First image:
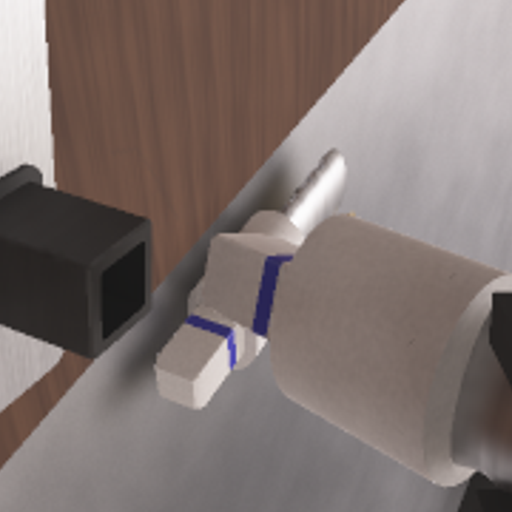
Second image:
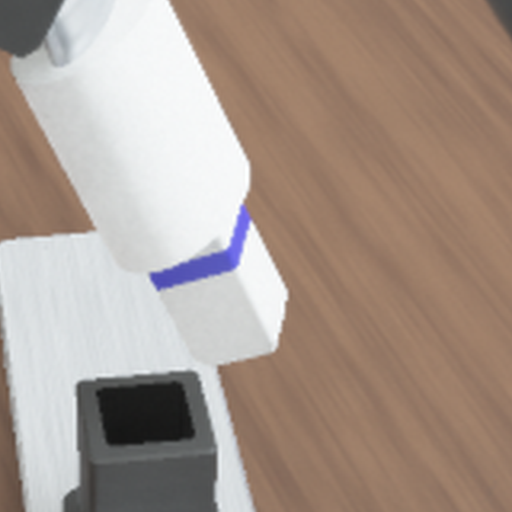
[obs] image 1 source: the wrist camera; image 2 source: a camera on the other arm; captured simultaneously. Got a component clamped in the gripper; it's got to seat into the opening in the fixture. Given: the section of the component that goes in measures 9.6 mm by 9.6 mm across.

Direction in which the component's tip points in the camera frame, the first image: [-0.62, -0.36, 0.70]
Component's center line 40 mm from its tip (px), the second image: (87, 30)
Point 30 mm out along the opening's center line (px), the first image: (345, 368)
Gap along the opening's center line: 9 mm
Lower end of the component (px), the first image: (230, 266)
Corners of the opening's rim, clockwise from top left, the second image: (95, 388), (182, 380), (196, 439), (106, 447)
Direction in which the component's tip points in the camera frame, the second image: [0.46, 0.78, 0.42]
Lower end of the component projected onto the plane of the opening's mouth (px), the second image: (244, 400)
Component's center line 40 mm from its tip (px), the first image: (472, 380)
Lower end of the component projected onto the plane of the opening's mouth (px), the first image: (170, 247)

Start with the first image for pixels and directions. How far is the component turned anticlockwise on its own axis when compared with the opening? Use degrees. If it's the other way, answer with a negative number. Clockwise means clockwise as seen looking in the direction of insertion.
-19

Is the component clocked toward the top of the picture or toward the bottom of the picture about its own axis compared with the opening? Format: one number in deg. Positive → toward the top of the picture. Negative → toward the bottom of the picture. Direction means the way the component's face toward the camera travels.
19

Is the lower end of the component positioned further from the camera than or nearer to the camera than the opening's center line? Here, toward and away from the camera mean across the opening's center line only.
Further

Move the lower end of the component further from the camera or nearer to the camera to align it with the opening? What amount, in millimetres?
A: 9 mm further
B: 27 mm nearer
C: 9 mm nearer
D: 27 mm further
C
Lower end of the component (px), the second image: (246, 338)
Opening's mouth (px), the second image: (145, 413)

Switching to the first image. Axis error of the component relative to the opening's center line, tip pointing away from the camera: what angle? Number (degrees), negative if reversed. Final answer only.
25

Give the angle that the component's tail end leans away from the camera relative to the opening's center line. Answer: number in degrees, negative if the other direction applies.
-25
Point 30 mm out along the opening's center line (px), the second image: (144, 191)
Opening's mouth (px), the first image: (123, 290)
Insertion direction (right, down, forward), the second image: [0.06, 0.79, 0.61]

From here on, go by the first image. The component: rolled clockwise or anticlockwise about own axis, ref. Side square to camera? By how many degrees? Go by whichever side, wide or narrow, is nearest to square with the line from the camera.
Anticlockwise, 20°

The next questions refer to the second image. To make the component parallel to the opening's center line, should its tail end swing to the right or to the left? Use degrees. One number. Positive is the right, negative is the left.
25

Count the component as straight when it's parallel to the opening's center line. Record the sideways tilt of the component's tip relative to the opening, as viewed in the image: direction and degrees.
Right, 25°
